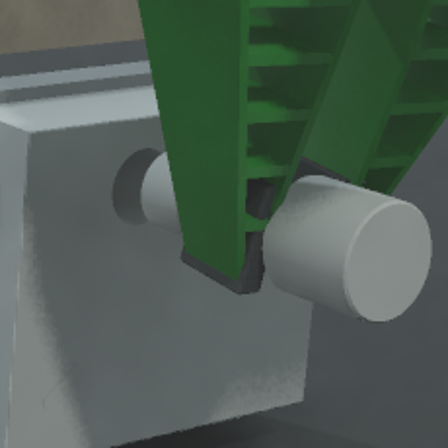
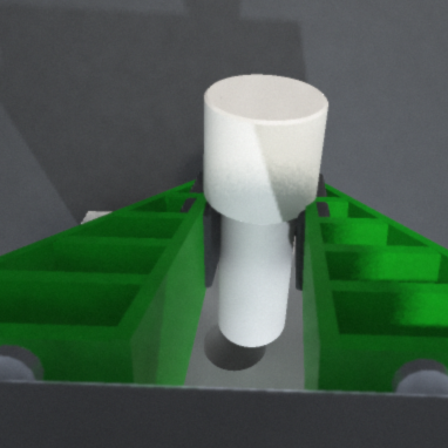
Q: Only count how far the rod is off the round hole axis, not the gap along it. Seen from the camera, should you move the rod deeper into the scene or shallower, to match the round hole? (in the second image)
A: Deeper
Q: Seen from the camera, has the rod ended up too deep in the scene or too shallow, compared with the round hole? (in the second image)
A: Too shallow
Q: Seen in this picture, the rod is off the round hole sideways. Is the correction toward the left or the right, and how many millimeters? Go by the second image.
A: Toward the left, 3.5 mm
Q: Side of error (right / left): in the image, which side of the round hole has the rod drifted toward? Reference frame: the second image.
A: Right
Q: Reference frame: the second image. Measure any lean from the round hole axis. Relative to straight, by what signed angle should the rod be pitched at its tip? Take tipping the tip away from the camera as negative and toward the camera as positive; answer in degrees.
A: +2°
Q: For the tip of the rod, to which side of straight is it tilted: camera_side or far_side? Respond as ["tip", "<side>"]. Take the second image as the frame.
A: ["tip", "far_side"]
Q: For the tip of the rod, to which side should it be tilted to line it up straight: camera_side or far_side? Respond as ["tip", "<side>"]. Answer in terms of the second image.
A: ["tip", "camera_side"]
